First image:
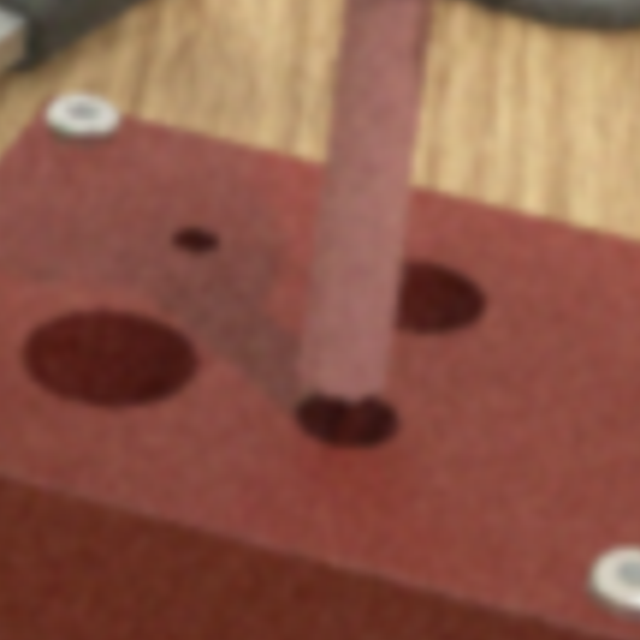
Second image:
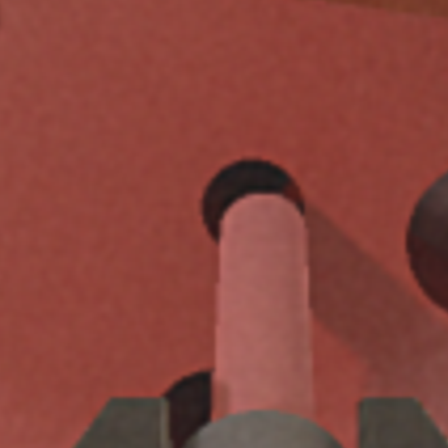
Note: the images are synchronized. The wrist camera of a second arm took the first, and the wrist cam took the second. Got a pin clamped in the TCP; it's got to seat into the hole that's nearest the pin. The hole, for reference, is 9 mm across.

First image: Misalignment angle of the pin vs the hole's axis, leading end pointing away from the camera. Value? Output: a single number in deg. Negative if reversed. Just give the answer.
-8

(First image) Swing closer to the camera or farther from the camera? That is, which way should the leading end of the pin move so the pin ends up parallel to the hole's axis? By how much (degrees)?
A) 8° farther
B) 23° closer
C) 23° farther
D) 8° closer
A

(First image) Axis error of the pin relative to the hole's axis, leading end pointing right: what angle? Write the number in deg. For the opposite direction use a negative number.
-1

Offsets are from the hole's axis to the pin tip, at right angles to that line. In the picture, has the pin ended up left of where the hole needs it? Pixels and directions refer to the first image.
Yes

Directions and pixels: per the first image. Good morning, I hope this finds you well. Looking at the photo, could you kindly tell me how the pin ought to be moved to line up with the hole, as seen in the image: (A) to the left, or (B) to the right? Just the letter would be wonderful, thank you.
B

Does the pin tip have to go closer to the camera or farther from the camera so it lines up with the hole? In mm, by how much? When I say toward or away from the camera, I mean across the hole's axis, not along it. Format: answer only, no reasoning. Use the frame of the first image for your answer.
1.1 mm closer

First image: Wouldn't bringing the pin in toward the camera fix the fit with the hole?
Yes

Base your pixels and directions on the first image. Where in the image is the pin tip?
[341, 383]

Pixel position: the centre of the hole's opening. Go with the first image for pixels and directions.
[347, 418]

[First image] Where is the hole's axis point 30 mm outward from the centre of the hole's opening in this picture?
[382, 94]

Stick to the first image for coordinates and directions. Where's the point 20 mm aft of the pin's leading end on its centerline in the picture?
[370, 156]

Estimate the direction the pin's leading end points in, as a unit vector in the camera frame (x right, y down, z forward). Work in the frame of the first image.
[-0.13, 0.85, 0.51]

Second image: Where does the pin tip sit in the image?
[263, 228]

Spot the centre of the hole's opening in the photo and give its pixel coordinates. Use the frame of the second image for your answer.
[252, 208]

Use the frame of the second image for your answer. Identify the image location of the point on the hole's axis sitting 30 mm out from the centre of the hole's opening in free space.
[252, 339]

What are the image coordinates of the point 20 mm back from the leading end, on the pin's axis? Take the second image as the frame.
[263, 351]

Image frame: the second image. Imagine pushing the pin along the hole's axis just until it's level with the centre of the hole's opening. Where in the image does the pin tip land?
[263, 218]

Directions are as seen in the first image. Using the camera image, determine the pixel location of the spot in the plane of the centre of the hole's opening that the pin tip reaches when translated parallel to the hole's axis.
[338, 410]
